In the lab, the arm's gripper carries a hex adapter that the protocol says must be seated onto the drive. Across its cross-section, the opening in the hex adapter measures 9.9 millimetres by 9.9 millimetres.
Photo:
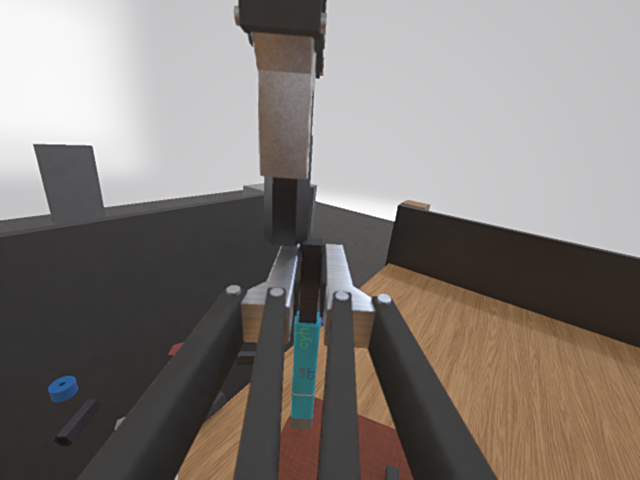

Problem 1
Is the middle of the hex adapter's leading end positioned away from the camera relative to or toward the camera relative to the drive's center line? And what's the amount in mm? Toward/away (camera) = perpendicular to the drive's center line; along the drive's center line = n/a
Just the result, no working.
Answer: away, 0.9 mm

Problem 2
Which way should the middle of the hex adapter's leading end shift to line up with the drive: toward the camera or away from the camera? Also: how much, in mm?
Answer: toward, 0.9 mm

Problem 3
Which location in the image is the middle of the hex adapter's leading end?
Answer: [285, 238]

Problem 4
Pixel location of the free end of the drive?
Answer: [312, 241]

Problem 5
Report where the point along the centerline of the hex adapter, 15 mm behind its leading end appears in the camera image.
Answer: [286, 208]

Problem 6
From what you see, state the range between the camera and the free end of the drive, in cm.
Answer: 13.3 cm

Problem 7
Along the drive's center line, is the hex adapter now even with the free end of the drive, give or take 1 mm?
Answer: yes

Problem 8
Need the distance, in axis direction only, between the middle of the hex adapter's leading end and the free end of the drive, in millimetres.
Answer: 0.2 mm

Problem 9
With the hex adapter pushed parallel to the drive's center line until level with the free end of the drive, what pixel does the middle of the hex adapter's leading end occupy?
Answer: [285, 239]

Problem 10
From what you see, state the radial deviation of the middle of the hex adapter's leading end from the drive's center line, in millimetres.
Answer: 13.2 mm
